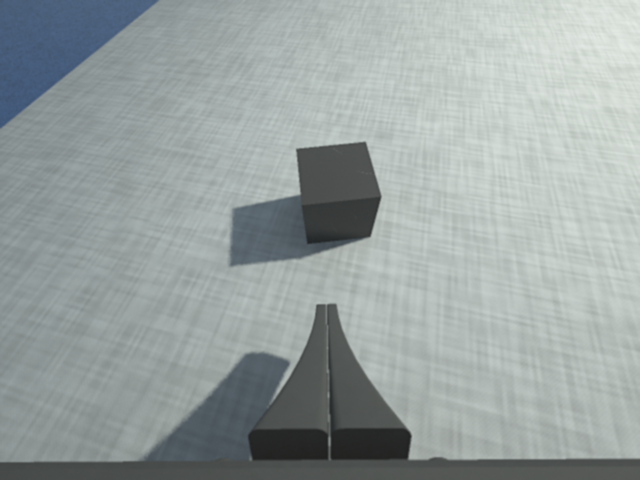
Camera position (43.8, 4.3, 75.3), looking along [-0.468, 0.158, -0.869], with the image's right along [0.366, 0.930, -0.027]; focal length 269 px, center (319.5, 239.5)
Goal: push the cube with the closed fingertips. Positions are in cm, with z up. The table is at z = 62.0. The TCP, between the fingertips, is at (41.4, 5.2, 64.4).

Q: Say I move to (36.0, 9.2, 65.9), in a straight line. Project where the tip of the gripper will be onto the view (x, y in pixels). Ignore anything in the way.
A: (361, 170)

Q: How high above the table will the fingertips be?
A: 3.9 cm

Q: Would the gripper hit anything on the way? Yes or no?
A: Yes
